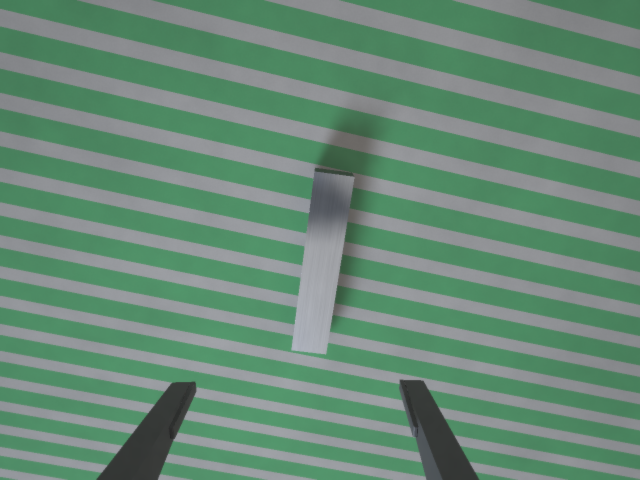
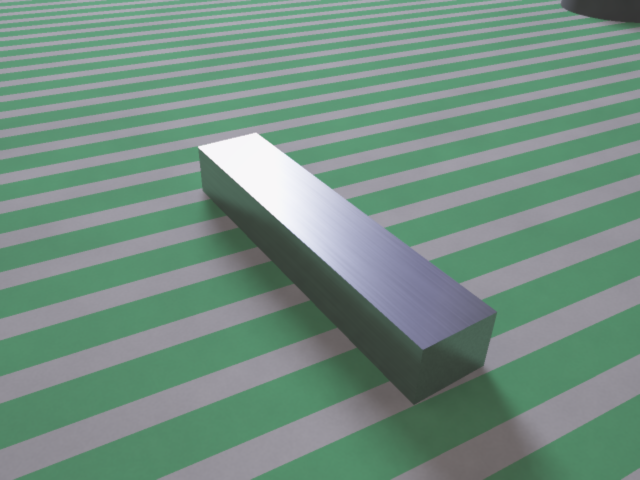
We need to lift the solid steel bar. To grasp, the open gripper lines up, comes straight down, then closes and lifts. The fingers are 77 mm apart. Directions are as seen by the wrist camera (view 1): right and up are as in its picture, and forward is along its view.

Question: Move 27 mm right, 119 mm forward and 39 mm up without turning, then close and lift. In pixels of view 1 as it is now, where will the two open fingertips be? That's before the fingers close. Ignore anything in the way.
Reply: (291, 264) and (403, 262)

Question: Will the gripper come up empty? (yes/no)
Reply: no

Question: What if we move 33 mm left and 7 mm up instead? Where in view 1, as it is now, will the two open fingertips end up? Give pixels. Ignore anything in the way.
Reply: (109, 366) and (312, 365)

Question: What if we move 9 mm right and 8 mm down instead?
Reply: (218, 405) and (421, 404)
